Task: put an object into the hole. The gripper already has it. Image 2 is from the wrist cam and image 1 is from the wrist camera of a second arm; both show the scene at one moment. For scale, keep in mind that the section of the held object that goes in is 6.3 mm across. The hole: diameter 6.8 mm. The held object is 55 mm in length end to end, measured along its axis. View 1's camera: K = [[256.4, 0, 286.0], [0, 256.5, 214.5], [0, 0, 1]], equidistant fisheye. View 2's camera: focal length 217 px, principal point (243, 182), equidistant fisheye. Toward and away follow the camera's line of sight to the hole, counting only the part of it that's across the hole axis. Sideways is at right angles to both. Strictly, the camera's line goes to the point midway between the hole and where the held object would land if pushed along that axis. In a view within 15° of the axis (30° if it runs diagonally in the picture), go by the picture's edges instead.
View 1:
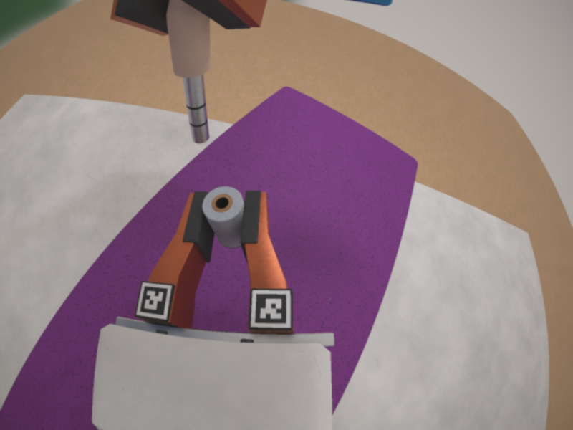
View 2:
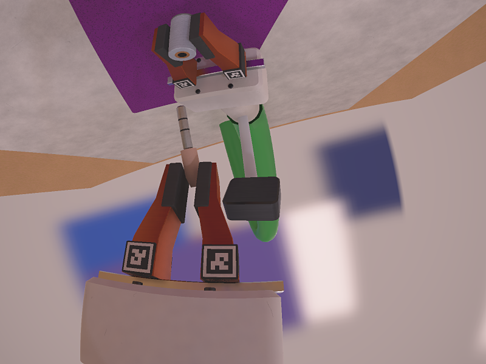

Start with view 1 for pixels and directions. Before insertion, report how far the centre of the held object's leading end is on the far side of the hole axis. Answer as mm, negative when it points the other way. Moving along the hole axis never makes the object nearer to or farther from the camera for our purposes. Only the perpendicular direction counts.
1.3
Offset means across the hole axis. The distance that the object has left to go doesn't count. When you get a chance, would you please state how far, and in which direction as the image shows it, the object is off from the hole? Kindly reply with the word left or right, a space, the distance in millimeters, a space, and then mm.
right 0.8 mm
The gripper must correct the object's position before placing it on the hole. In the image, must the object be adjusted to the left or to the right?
To the left
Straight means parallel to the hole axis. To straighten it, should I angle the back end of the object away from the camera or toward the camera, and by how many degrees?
Away from the camera, 5 degrees
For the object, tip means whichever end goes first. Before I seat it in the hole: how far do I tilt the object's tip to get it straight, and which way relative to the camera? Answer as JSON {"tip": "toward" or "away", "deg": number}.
{"tip": "toward", "deg": 5}
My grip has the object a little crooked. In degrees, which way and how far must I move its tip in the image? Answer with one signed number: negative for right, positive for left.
-7°
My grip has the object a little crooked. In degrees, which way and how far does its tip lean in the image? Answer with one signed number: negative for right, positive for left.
7°
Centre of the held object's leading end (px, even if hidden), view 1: (201, 139)
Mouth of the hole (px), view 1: (222, 202)
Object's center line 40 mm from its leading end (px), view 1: (189, 37)
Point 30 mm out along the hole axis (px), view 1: (206, 161)
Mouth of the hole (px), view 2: (182, 54)
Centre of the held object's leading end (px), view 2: (180, 106)
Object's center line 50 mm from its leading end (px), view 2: (194, 179)
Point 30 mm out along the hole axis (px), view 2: (181, 92)
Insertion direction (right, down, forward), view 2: [-0.05, -1.00, -0.08]
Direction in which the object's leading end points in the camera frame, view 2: [-0.20, -0.98, -0.08]
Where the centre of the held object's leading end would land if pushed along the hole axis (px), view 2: (181, 54)
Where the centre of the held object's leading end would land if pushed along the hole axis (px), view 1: (222, 200)
